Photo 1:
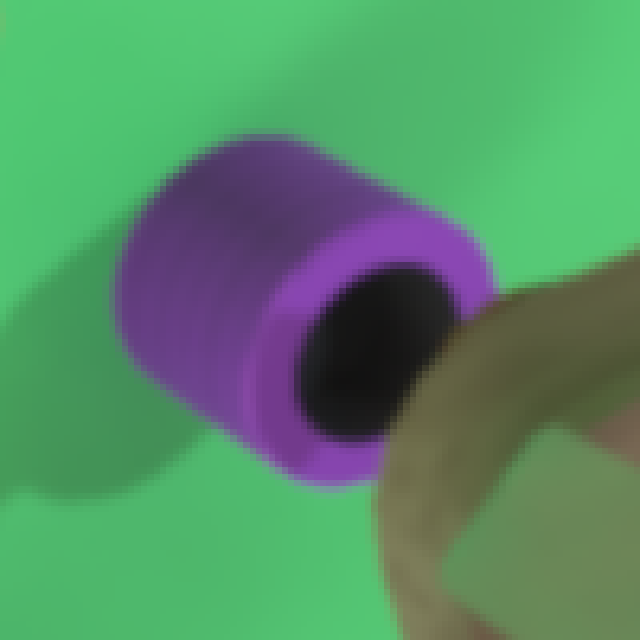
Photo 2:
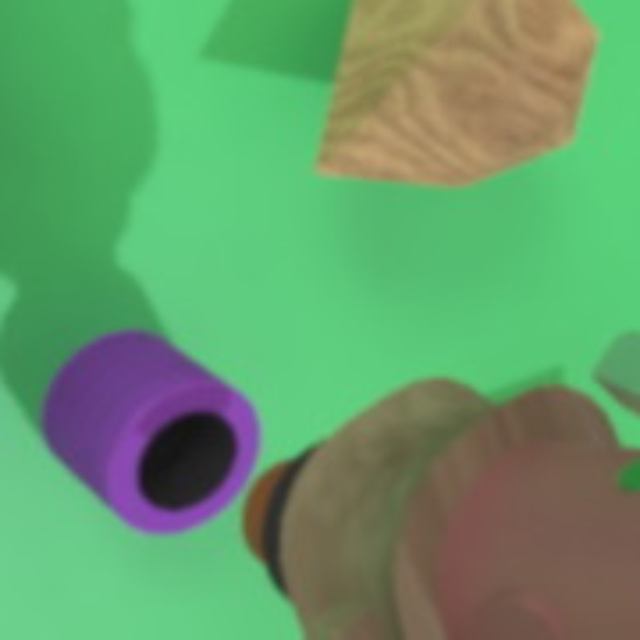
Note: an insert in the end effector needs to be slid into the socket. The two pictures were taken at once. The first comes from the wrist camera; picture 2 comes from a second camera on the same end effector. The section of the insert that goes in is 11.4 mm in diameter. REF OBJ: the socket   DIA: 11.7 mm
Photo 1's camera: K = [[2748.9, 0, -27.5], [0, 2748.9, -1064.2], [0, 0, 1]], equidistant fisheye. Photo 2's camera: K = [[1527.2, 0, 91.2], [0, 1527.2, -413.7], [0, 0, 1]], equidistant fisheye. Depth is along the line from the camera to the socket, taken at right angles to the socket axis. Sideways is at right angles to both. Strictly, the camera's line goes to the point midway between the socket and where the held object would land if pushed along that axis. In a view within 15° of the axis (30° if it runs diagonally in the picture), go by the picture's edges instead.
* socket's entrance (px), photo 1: (379, 354)
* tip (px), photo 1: (527, 376)
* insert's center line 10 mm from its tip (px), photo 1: (599, 443)
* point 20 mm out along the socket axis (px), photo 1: (602, 487)
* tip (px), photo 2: (287, 513)
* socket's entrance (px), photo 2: (187, 461)
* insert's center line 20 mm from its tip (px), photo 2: (435, 543)
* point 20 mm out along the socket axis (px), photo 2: (302, 550)
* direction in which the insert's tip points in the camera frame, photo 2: [-0.52, 0.33, 0.79]
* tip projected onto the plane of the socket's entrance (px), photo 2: (217, 460)
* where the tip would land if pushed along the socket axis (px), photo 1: (392, 298)

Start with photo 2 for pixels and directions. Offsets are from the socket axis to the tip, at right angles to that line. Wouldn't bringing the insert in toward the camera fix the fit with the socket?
Yes

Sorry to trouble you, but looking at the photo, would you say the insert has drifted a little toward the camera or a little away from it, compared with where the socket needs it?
away
